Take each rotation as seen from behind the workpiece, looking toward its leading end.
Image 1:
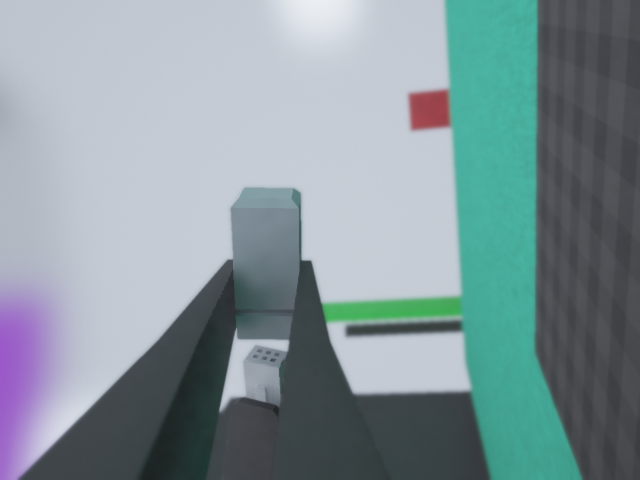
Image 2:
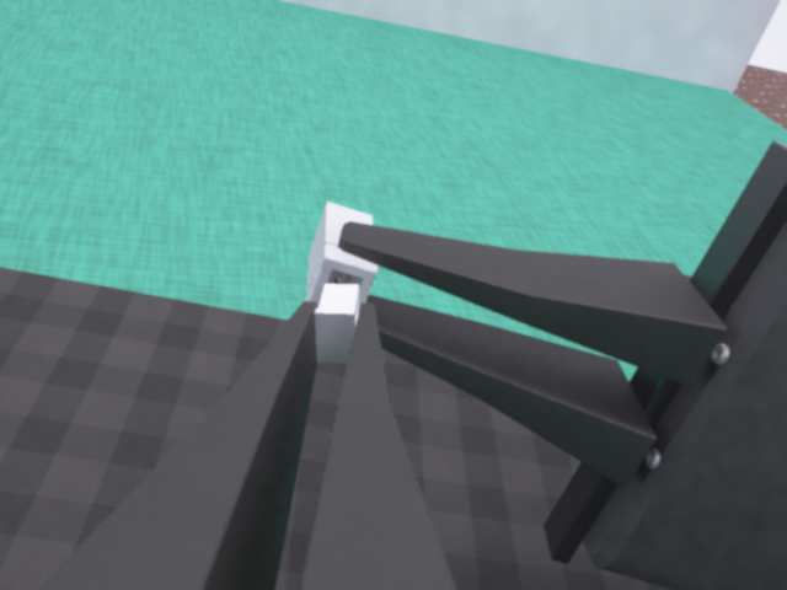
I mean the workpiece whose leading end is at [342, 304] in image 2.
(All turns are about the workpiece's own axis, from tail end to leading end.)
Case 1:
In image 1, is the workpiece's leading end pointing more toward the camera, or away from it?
toward
